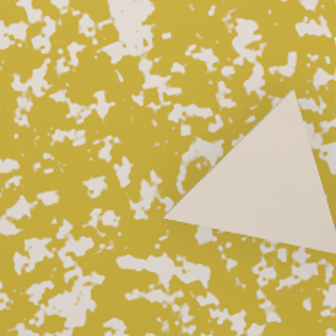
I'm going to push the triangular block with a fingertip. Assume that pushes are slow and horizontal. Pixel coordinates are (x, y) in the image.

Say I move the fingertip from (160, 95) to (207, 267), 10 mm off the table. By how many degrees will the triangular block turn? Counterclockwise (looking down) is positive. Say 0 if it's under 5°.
35
